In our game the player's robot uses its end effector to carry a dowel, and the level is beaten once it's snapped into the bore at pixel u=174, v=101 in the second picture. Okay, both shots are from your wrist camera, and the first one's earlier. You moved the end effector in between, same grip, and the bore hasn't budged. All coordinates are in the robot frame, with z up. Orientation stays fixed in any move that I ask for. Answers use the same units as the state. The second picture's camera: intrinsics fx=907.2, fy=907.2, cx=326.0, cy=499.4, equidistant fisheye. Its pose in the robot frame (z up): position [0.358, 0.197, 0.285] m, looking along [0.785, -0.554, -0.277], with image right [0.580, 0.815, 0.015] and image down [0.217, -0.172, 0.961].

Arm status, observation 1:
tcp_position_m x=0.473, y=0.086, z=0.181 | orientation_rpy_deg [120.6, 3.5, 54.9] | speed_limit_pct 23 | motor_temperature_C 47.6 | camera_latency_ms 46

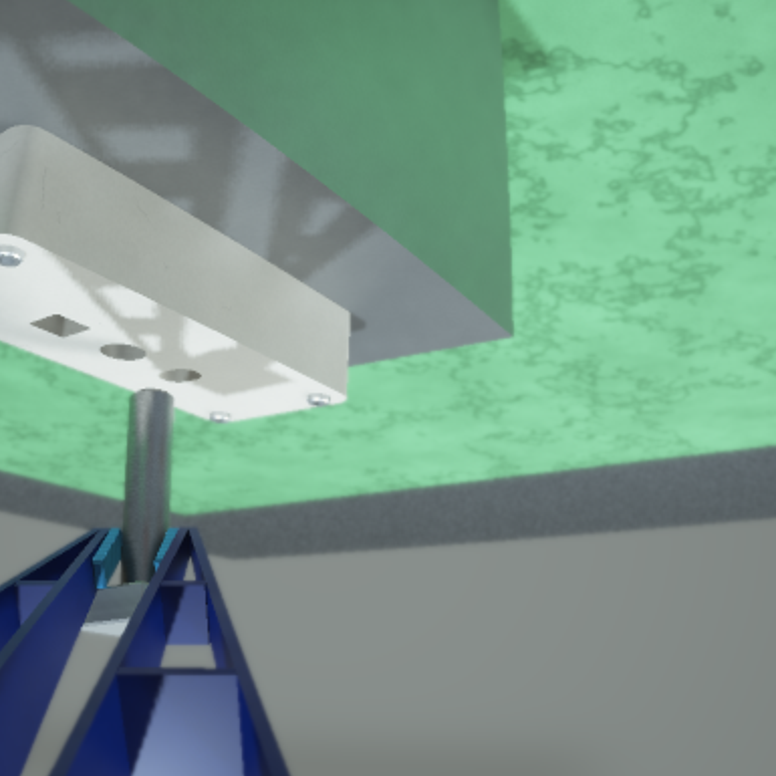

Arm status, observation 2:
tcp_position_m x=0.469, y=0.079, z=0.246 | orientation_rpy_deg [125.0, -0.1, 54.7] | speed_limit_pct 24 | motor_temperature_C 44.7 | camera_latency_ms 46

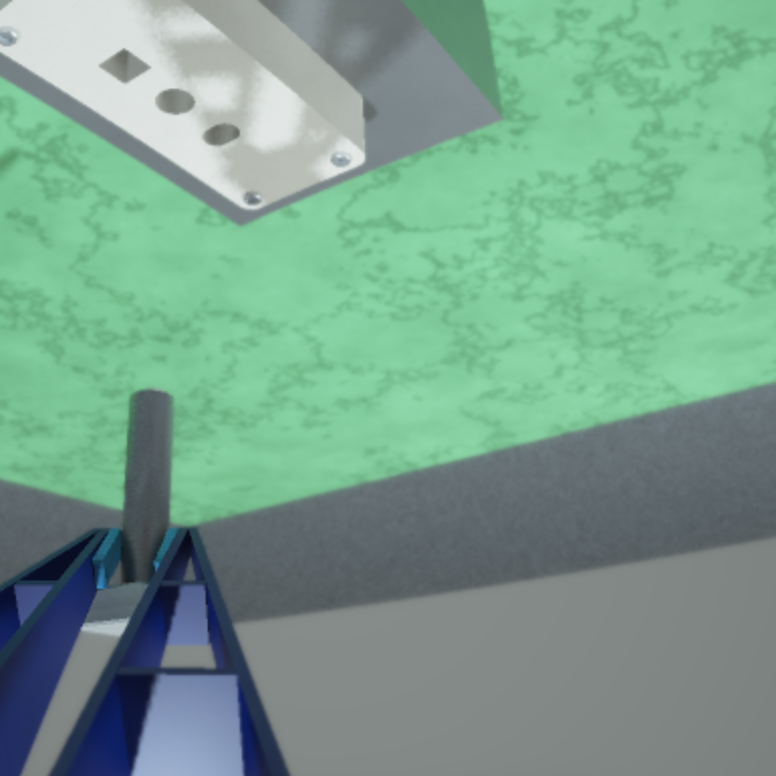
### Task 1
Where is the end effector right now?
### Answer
x=0.469, y=0.079, z=0.246
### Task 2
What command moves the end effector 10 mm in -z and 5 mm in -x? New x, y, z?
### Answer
x=0.464, y=0.079, z=0.236
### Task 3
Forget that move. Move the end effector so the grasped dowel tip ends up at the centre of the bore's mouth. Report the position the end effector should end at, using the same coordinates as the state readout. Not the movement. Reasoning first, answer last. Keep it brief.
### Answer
Now at x=0.469, y=0.079, z=0.246
Move by x=0.000, y=0.000, z=-0.073
x: 0.469 + 0.000 = 0.469
y: 0.079 + 0.000 = 0.079
z: 0.246 - 0.073 = 0.173
Answer: x=0.469, y=0.079, z=0.173
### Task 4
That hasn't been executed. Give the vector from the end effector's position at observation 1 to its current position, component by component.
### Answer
x=-0.004, y=-0.007, z=0.065
